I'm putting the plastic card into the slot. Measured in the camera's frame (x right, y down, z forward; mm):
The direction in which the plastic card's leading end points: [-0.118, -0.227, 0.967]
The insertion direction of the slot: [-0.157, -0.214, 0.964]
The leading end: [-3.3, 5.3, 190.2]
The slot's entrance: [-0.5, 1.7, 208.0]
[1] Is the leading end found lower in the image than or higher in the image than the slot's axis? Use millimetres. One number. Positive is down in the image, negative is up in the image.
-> -0.3
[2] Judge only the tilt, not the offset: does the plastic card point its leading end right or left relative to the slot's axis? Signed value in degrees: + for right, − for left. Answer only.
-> 2
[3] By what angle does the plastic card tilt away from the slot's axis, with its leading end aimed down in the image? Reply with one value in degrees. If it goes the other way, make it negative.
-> -1
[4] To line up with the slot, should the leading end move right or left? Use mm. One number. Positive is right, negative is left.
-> 5.6
